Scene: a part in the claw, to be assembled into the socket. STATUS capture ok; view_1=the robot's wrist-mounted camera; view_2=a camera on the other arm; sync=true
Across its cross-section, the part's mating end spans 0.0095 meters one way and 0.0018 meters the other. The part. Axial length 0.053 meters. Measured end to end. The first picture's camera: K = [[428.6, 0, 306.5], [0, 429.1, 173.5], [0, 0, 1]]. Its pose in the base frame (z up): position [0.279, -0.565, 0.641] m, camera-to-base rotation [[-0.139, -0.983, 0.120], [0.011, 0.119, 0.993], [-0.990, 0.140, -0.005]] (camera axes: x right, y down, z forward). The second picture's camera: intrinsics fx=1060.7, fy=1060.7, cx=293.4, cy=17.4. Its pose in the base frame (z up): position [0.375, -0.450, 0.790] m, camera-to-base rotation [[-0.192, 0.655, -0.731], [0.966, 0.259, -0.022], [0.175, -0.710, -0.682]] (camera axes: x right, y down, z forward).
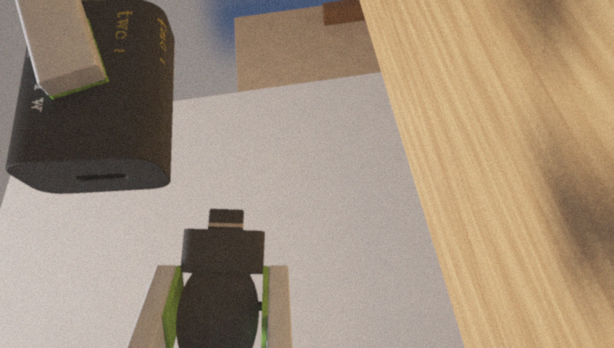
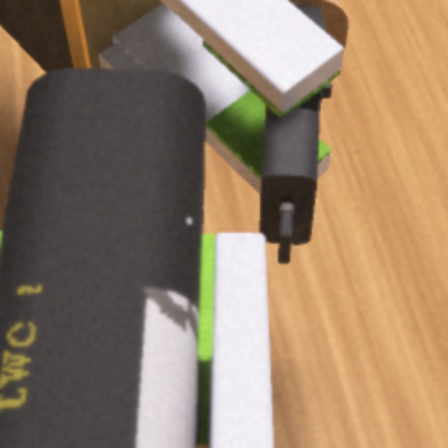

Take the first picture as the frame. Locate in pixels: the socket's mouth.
[101, 177]
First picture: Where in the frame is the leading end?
[226, 209]
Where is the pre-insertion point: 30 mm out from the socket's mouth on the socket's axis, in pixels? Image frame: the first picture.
[89, 316]
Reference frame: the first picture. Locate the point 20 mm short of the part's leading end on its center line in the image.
[221, 284]
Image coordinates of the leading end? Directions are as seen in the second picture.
[284, 250]
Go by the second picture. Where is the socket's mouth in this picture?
[120, 160]
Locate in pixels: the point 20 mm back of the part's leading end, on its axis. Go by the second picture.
[291, 130]
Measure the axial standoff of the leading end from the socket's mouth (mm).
3.0
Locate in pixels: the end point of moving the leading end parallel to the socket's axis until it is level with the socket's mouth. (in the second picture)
[285, 269]
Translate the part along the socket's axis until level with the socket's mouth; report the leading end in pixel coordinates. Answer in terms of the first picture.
[226, 199]
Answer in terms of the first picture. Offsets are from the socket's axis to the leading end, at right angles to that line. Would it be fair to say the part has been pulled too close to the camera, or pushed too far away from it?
pushed
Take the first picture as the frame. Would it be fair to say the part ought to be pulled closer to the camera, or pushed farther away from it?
pulled
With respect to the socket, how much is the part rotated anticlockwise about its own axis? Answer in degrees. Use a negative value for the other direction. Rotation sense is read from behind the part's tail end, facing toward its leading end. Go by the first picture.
-2
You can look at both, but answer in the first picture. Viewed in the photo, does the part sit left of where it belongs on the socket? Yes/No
No
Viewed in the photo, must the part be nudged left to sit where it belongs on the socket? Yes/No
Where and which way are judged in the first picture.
Yes
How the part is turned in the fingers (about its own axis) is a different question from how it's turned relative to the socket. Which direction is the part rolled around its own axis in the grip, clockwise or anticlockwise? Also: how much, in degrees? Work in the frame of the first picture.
0°
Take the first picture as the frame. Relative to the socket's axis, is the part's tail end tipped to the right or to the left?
Left
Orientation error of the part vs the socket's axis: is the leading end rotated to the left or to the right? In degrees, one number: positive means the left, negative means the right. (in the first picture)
-4
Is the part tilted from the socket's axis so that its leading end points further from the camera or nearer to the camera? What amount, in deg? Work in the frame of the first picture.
5° nearer
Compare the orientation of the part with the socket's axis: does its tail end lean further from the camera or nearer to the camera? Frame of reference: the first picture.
Further
